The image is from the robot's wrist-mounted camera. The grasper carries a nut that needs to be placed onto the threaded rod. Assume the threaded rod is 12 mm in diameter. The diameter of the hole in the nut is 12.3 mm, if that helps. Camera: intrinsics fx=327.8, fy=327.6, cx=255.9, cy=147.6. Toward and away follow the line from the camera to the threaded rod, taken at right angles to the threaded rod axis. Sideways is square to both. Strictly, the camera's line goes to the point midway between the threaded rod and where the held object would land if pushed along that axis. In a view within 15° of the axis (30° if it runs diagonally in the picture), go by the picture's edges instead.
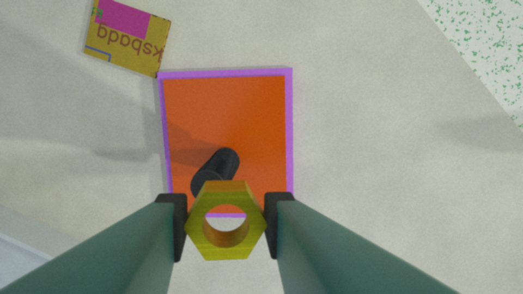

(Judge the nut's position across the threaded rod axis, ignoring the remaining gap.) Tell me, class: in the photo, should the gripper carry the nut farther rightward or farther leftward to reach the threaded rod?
It should carry it farther leftward.
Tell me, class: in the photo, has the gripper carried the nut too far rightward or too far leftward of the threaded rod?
It has carried it too far rightward.
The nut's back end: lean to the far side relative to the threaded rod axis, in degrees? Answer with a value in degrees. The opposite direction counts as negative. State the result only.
-6.4
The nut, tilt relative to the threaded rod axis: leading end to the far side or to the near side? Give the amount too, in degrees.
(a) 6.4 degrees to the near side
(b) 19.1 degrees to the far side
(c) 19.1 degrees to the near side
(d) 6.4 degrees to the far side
d
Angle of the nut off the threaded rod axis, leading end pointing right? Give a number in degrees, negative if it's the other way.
-8.4
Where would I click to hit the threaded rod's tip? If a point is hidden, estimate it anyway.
[207, 187]
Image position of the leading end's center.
[225, 211]
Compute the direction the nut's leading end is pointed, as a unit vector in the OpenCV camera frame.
[-0.09, -0.20, 0.98]
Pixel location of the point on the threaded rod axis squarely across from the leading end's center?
[199, 198]
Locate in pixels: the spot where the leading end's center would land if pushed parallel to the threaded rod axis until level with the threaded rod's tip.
[231, 199]
